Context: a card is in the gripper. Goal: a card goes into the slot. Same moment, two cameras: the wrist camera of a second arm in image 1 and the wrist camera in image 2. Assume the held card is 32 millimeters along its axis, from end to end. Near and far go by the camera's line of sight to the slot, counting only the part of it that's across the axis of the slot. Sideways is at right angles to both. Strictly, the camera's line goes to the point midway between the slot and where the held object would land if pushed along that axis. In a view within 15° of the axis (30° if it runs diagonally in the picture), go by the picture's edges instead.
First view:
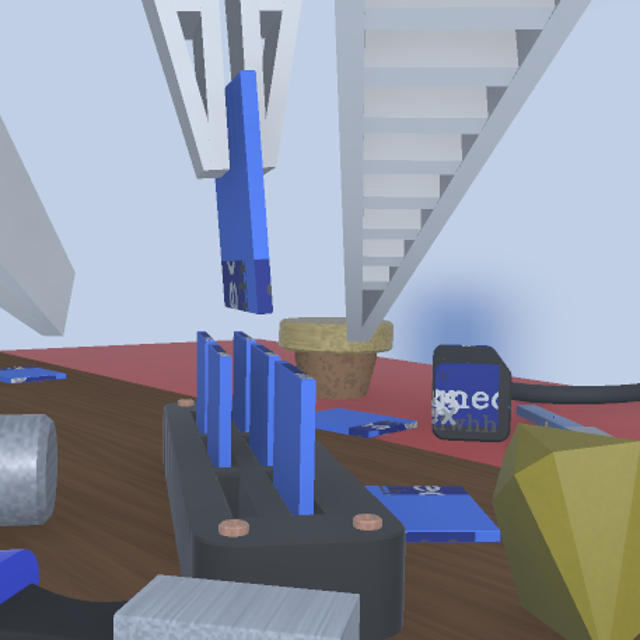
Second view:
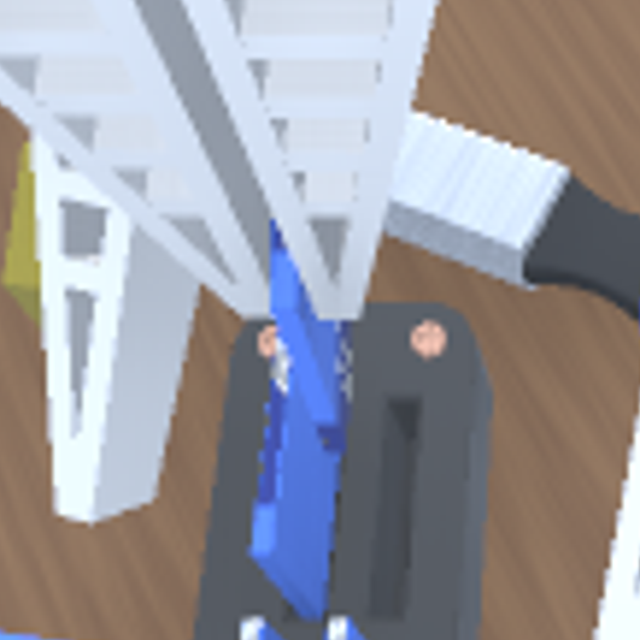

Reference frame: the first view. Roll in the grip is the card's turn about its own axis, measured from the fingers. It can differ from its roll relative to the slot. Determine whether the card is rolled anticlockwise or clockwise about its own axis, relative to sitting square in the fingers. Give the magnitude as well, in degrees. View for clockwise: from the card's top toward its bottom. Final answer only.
anticlockwise, 4°
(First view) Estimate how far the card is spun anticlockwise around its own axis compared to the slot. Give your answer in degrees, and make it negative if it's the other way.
5
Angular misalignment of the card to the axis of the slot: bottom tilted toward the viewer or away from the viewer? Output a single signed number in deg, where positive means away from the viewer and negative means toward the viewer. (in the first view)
0
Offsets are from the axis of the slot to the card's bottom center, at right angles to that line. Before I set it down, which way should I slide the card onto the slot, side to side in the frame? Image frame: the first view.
Left
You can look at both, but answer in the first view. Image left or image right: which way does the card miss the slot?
Image right
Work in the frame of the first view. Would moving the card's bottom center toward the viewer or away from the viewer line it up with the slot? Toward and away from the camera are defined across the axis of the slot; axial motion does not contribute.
away
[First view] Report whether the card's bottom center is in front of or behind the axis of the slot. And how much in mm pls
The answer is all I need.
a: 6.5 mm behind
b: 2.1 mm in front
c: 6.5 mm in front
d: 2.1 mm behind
c
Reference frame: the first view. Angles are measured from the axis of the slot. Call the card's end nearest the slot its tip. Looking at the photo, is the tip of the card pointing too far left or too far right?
It's pointing too far right.
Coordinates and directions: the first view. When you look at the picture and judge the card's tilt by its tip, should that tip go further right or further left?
The tip should go further left.
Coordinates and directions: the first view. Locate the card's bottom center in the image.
(246, 310)
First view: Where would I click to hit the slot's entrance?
(237, 492)
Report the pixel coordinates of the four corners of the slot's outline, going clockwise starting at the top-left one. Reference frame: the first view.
(217, 473), (239, 472), (261, 515), (234, 516)
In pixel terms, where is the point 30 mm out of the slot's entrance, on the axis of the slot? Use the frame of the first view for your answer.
(239, 299)
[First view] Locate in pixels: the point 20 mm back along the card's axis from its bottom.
(236, 172)
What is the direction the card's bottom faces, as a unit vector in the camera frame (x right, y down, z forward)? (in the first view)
[0.07, 0.99, 0.08]
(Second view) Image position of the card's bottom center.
(338, 338)
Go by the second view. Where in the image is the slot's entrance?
(392, 505)
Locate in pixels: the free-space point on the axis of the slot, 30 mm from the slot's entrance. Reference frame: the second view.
(332, 396)
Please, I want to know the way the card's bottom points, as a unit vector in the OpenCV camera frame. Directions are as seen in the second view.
[0.04, 0.45, 0.89]
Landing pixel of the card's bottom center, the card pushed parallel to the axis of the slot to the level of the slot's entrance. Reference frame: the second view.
(394, 449)
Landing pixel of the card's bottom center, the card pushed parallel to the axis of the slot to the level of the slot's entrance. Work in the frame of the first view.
(244, 504)
